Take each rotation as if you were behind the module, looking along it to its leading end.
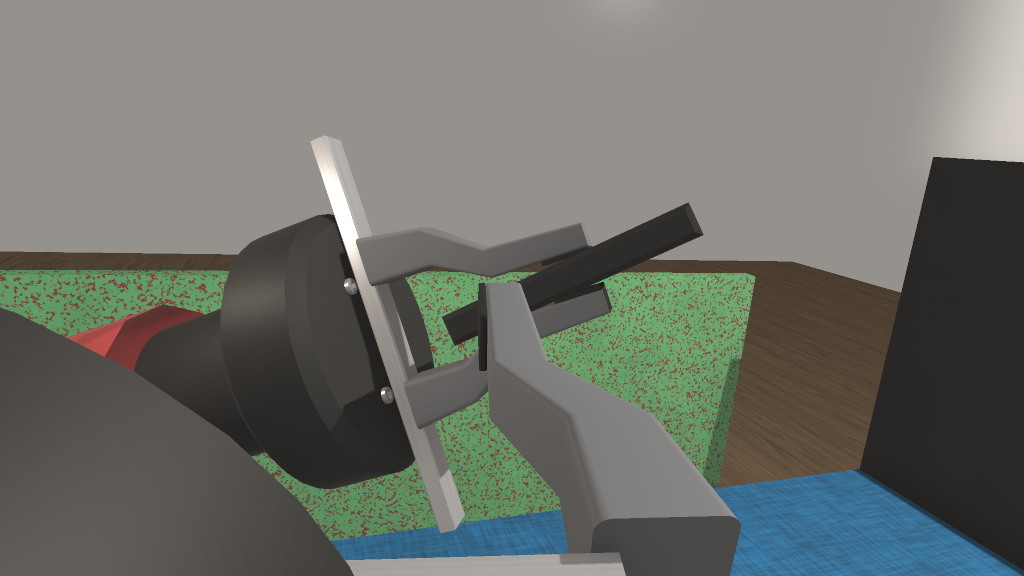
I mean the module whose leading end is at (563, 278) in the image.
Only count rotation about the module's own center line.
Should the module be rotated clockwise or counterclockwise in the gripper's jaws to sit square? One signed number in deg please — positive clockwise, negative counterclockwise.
-6.7
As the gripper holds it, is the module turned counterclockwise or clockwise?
clockwise
